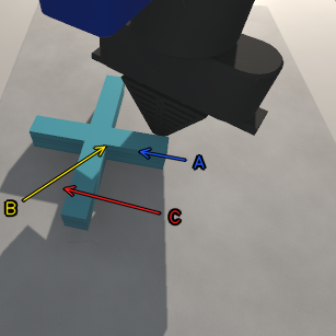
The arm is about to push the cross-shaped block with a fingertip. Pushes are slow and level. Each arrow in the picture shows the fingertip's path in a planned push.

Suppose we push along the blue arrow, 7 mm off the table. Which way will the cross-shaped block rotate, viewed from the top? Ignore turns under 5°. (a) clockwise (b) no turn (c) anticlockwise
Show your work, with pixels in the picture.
The push goes from [185, 160] to [140, 151].
In the picture, it goes mostly left.
The center of mass is at [98, 141].
The push's line passes through the center of mass.
Pushing left, through the center of mass, slides it with almost no turn.
Answer: b
